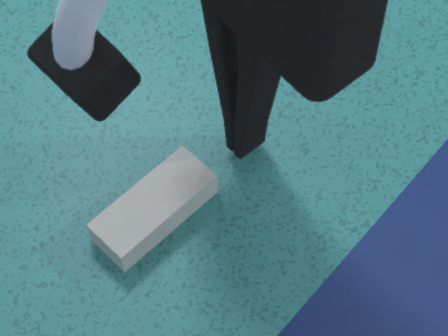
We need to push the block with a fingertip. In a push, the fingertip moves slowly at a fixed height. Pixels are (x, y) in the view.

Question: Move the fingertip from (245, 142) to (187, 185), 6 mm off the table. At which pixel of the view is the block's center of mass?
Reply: (153, 207)

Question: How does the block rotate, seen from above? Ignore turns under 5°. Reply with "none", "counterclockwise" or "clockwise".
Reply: none
